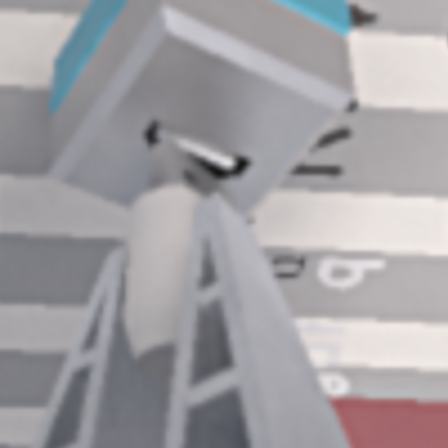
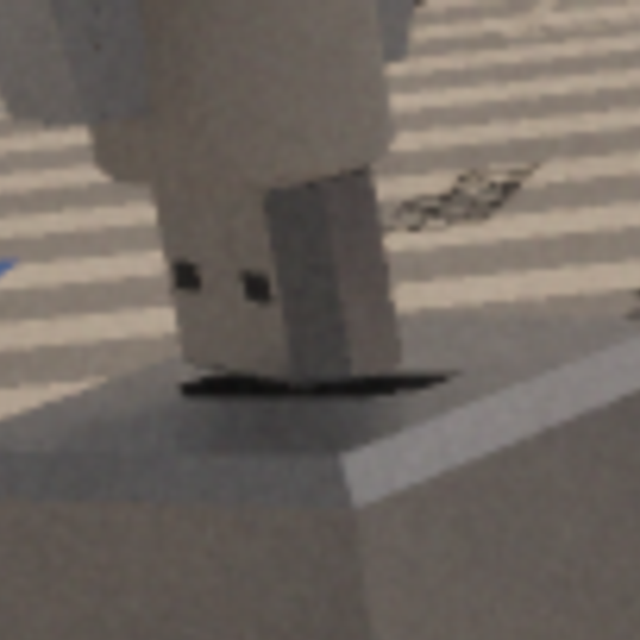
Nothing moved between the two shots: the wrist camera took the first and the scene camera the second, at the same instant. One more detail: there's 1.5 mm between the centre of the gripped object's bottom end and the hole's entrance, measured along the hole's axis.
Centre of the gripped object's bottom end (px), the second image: [280, 364]
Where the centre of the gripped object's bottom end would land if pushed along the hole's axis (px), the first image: [190, 165]
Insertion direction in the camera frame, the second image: [0.12, 0.91, 0.40]
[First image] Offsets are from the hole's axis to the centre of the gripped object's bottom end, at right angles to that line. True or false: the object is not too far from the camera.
False
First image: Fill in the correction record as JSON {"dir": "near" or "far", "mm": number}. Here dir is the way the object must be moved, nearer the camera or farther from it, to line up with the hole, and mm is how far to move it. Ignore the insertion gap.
{"dir": "near", "mm": 2}
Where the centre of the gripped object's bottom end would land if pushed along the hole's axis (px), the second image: [284, 396]
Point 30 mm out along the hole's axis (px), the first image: [197, 336]
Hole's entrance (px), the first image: [195, 153]
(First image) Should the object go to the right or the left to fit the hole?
It should go to the right.
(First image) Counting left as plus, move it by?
-1 mm
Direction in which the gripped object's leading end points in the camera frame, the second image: [0.15, 0.89, 0.44]
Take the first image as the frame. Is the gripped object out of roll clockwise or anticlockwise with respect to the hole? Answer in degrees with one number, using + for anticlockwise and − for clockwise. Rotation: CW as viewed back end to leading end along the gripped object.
-21
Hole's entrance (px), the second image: [303, 385]
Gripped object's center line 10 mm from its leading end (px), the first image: [189, 231]
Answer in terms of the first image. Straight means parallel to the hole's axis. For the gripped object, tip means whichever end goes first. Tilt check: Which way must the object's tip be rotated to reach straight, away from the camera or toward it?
The tip must be rotated 2° away from the camera.
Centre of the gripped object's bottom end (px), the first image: [190, 173]
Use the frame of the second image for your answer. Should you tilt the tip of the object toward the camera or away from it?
toward
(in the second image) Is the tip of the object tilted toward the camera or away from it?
away
